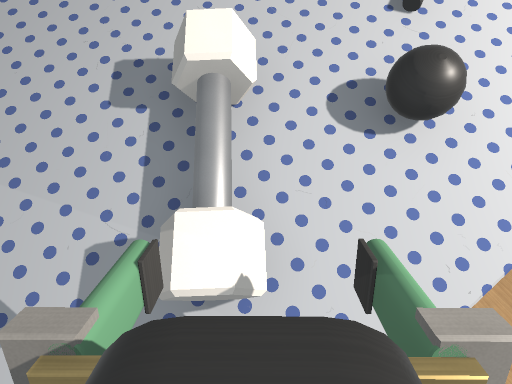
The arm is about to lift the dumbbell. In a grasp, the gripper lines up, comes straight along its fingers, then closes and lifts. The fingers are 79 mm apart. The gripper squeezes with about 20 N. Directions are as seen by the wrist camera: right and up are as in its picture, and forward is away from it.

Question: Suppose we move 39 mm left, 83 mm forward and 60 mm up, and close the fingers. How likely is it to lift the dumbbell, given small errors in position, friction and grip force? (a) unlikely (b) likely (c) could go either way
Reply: c

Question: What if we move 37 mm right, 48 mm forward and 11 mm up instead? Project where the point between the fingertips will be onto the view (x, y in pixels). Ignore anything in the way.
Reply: (322, 223)

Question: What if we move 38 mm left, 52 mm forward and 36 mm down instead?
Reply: (189, 305)
